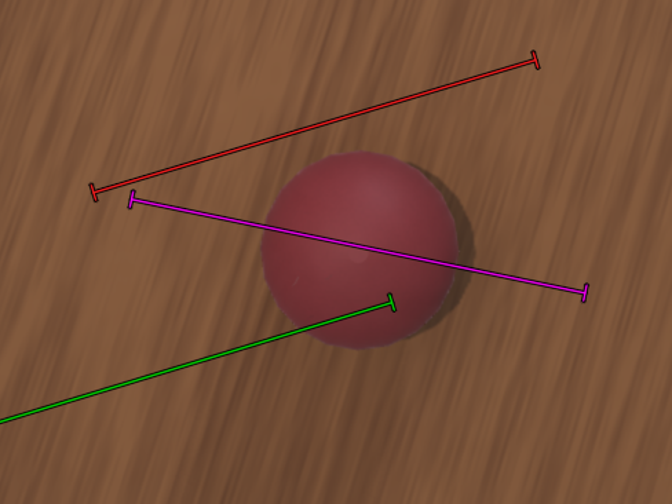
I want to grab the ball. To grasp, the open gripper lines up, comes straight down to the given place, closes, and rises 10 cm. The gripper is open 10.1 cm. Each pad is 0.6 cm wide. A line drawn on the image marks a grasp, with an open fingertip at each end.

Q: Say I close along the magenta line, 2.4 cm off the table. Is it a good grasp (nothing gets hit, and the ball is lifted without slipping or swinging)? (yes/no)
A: yes
